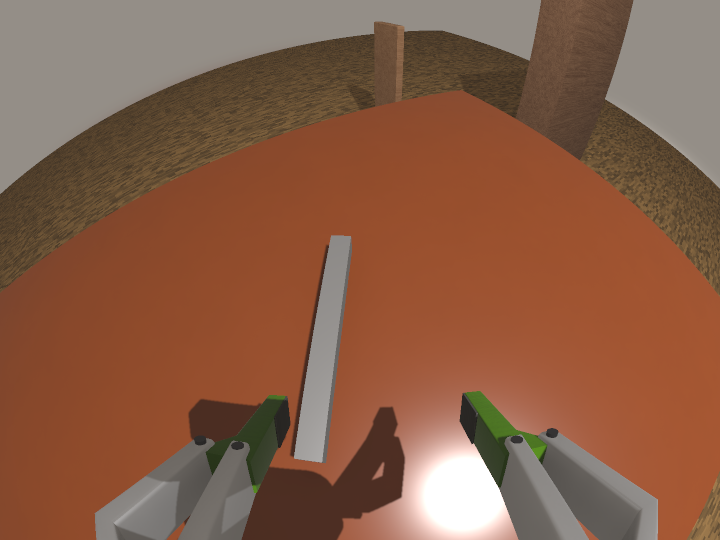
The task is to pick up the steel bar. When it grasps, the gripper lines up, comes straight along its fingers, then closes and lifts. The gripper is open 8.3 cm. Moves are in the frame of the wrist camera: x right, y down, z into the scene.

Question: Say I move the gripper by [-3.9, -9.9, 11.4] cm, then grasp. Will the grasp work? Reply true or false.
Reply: false
